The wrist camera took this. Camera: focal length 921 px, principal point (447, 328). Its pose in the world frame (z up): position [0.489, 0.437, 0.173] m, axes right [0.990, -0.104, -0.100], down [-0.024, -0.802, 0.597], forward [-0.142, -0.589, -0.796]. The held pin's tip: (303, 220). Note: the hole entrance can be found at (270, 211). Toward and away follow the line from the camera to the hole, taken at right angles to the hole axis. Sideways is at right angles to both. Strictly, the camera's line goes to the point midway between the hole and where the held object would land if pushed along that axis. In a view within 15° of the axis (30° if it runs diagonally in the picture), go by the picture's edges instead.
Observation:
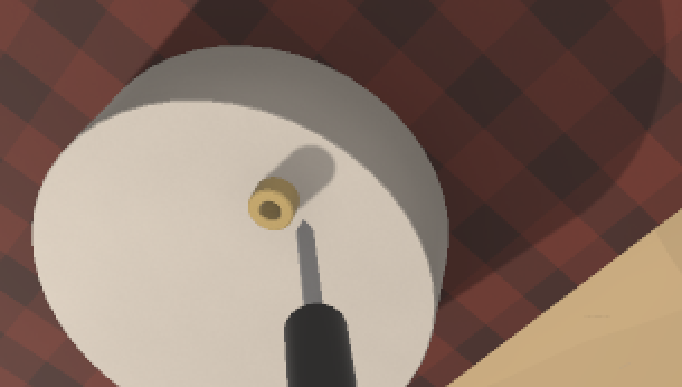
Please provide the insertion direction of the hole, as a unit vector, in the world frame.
[0.00, 0.00, -1.00]

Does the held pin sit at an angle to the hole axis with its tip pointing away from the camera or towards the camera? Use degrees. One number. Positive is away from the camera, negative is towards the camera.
9

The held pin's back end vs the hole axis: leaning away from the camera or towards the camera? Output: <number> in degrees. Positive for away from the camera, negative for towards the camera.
-9

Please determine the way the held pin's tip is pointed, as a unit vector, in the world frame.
[-0.28, -0.01, -0.96]

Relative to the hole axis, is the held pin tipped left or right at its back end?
right

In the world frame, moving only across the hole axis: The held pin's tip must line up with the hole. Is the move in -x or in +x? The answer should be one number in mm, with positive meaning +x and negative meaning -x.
-7.0

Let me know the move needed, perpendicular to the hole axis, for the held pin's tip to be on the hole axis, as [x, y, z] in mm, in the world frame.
[-7.0, 1.6, 0.0]
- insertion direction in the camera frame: [0.10, -0.60, 0.80]
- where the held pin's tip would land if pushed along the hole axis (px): (305, 216)
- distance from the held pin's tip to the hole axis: 7.2 mm
